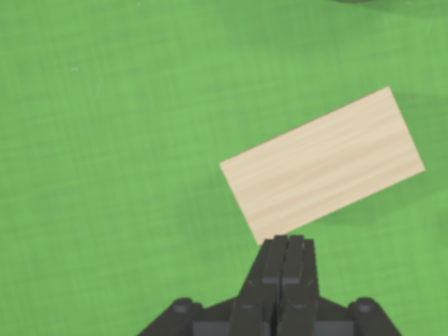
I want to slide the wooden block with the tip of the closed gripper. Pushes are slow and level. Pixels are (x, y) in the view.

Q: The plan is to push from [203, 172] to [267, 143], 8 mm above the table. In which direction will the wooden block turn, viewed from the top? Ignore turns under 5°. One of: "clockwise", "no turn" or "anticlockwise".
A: clockwise
